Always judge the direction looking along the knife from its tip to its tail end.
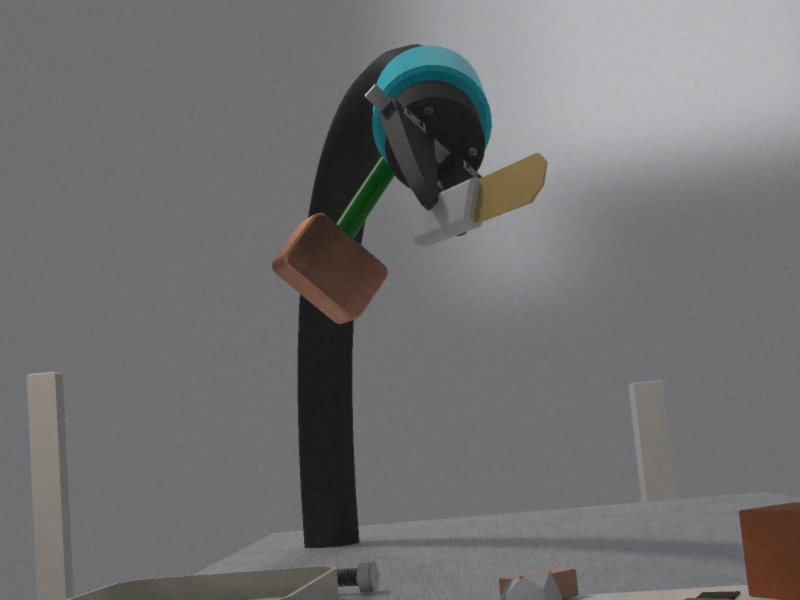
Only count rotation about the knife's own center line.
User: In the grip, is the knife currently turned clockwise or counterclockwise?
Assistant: Counterclockwise
